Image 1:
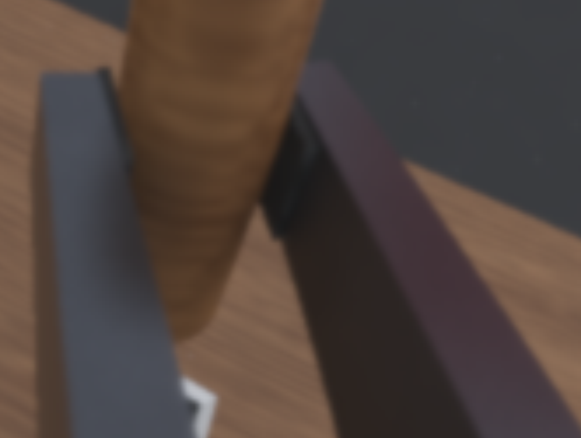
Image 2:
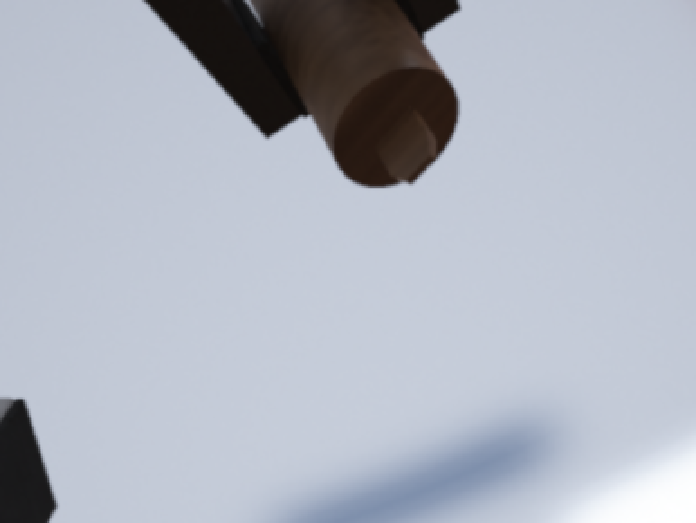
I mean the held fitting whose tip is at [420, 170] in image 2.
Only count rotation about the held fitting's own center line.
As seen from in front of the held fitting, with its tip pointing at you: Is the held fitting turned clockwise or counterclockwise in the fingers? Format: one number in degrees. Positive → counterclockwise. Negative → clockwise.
20
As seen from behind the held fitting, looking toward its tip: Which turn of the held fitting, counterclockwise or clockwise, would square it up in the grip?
Counterclockwise
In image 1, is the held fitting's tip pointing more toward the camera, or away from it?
Away
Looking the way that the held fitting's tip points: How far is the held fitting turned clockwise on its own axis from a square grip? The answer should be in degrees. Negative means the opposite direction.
20
